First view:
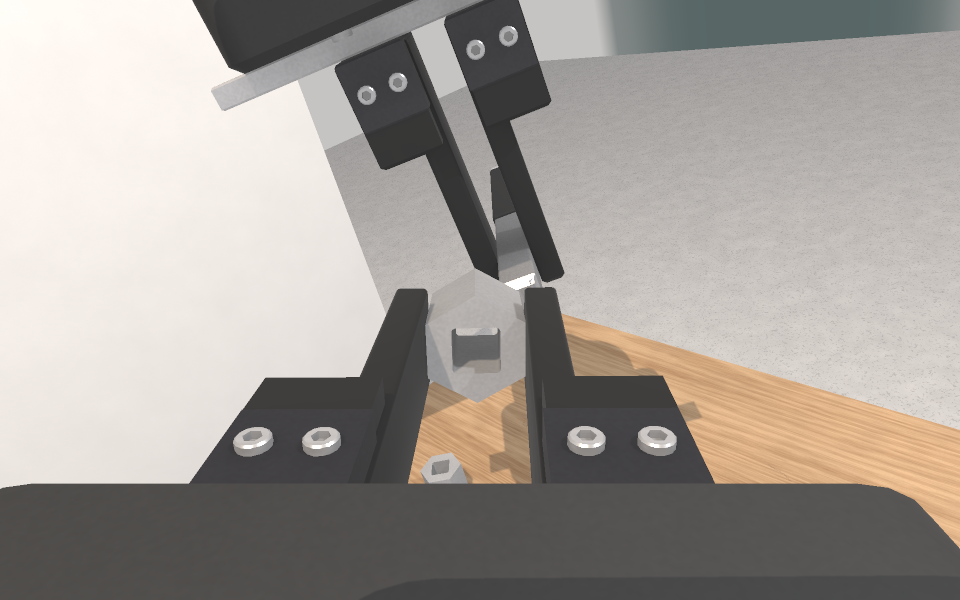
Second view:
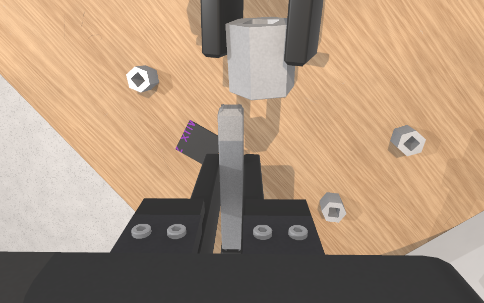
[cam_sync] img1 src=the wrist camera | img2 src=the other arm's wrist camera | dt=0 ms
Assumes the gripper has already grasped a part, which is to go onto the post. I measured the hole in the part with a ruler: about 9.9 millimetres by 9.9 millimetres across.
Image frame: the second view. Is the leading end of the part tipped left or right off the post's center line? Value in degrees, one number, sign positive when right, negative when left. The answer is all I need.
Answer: 2

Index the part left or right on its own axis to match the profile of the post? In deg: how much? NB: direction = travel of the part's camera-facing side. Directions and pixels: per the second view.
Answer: 20° right

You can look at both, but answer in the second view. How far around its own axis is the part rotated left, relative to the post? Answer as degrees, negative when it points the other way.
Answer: 20

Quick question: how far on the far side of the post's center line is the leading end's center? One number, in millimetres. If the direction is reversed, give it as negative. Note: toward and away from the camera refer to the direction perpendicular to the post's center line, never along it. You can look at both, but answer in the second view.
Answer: -3.0

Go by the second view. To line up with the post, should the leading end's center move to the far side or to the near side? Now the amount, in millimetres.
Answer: 3.0 mm to the far side

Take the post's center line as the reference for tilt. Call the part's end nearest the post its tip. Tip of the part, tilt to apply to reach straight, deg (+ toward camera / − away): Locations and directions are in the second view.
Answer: 4°
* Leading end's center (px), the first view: [476, 315]
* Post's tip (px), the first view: [523, 298]
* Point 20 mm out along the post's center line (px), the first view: [529, 333]
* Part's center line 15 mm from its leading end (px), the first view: [476, 338]
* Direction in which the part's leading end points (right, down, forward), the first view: [-0.01, -0.30, 0.95]
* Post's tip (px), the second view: [230, 106]
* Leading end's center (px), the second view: [262, 89]
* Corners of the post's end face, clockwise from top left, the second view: [221, 103], [241, 103], [241, 109], [219, 109]
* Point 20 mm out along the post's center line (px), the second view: [230, 50]
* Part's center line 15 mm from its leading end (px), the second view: [261, 45]
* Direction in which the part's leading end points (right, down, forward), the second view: [0.04, 0.87, 0.49]
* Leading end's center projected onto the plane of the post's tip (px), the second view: [261, 109]
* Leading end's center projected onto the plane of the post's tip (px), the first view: [476, 303]
